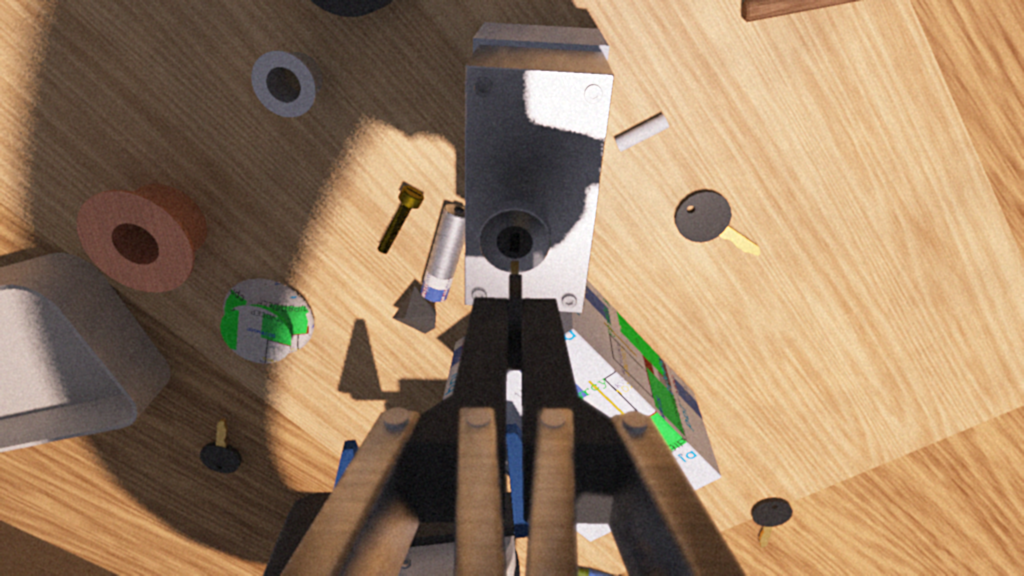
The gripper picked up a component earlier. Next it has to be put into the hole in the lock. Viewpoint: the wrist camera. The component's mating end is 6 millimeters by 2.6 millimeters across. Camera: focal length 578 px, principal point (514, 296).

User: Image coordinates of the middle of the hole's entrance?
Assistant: (514, 242)
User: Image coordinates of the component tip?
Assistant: (514, 262)
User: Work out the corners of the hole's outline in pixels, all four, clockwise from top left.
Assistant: (509, 232), (520, 233), (519, 252), (509, 251)
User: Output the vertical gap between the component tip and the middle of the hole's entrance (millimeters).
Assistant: 4
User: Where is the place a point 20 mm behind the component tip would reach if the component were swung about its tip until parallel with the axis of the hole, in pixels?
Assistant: (511, 294)
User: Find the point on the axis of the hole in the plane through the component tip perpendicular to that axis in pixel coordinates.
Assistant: (514, 247)
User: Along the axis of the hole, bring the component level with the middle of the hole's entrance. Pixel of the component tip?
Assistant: (515, 257)
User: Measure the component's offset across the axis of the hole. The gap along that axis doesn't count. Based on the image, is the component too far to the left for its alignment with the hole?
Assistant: No
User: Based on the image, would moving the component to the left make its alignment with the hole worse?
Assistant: No
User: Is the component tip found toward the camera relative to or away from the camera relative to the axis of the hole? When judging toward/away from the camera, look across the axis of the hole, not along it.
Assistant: away
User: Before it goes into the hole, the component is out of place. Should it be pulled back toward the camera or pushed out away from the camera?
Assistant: Pulled back
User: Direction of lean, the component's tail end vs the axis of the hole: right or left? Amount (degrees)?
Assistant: 2° right
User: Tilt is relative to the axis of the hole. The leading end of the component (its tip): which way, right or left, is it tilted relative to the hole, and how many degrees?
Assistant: Left, 2°
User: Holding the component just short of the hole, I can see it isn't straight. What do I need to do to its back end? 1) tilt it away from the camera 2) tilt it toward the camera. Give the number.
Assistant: 1
